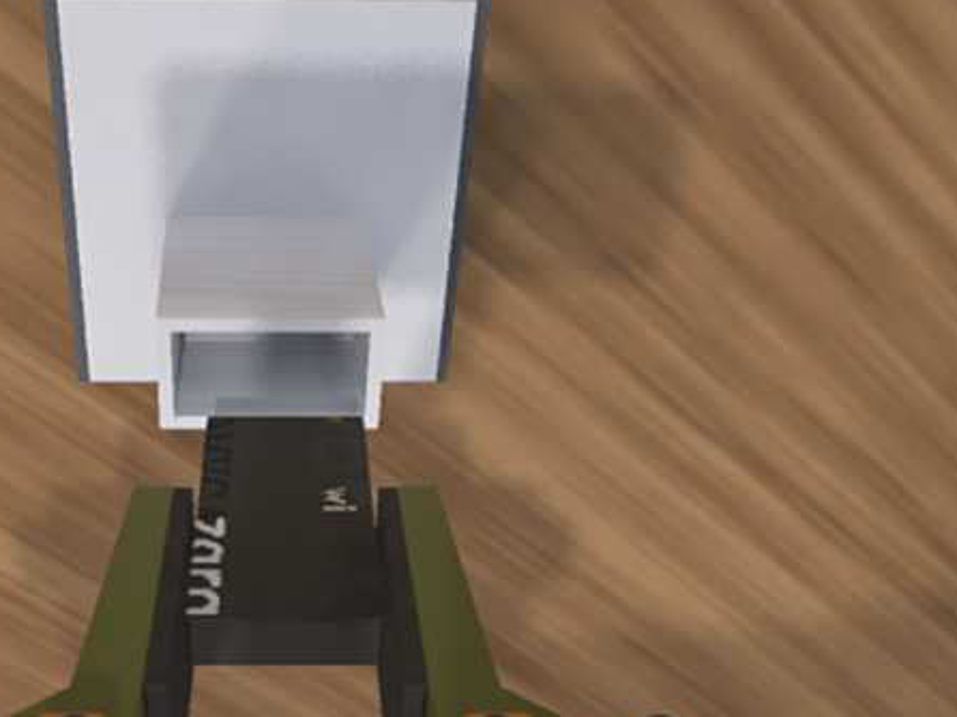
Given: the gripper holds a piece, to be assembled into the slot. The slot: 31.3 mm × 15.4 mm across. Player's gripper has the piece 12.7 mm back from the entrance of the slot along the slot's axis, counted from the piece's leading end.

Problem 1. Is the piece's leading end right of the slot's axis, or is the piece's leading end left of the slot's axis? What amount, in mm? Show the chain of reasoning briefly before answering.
Tip at (285, 436), slot at (270, 375)
Gap along the axis ≈ 12.7 mm
Pushed straight in, it lands at (282, 394)
Its miss has a component of 11.0 px right
Scale that way ≈ 6.22 px/mm
Offset = 11.0 / 6.22 = 1.8 mm
So: right, 1.8 mm
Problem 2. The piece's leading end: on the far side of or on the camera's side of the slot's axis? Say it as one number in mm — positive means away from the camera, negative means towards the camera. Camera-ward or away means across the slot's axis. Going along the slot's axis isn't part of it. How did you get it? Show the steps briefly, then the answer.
Tip at (285, 436), slot at (270, 375)
Gap along the axis ≈ 12.7 mm
Pushed straight in, it lands at (282, 394)
Its miss has a component of 20.1 px away from the camera
Scale that way ≈ 5.45 px/mm
Offset = 20.1 / 5.45 = 3.7 mm
So: 3.7
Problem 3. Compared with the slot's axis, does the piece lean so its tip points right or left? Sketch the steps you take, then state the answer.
Tip at (285, 436)
30 mm back along its center line: (285, 556)
If it were straight, that would be at (293, 556)
The difference has a component of 8.3 px left
At about 7.52 px/mm, that's 8.3 / 7.52 = 1.1 mm
Its rear end leans asin(1.1 / 30) = 2° that way, so its tip points right
So: right
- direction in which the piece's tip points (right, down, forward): [0.00, -0.59, 0.81]
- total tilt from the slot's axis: 2 degrees
